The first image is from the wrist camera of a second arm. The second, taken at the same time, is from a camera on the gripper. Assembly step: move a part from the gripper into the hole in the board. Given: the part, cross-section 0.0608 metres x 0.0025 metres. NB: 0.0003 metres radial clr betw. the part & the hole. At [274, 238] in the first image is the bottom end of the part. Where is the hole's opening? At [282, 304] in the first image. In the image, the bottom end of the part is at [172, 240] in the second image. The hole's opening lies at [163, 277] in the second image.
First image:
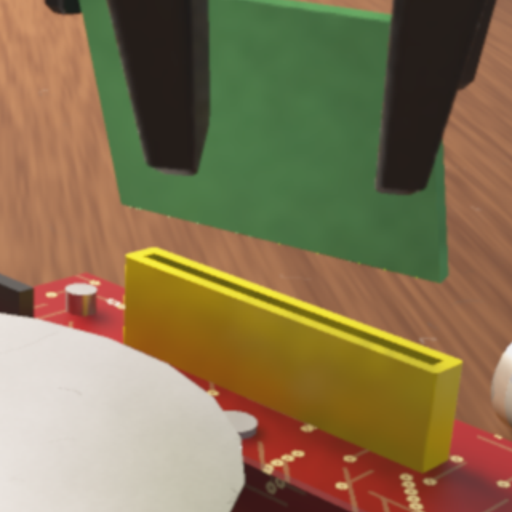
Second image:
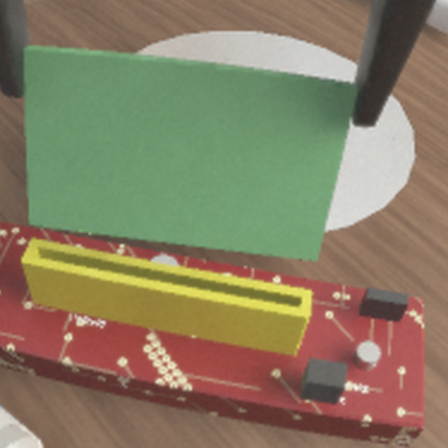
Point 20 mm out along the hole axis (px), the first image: [292, 182]
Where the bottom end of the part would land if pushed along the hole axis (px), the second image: [171, 272]
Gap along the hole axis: 10.9 mm
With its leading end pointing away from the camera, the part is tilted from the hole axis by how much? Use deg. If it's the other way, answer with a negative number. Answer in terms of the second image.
-15
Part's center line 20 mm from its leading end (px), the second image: [180, 153]
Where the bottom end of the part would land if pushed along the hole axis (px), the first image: [269, 304]
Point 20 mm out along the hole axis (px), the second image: [163, 214]
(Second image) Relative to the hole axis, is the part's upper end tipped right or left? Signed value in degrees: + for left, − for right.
-4
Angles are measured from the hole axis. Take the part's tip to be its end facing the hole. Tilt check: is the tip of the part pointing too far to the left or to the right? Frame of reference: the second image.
left
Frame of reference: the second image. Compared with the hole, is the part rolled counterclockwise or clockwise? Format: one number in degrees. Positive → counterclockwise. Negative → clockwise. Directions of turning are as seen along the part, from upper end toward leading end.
6
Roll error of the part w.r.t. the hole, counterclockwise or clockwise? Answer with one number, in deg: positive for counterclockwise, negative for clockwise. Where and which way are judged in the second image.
6
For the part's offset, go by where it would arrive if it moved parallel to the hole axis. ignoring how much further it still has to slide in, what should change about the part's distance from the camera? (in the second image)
make it closer
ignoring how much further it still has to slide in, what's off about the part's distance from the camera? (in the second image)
it's too far
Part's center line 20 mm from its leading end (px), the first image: [259, 119]
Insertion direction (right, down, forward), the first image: [-0.08, 0.89, 0.46]
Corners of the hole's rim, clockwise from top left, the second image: [37, 246], [302, 296], [300, 308], [32, 256]
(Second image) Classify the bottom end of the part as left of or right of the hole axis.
Right
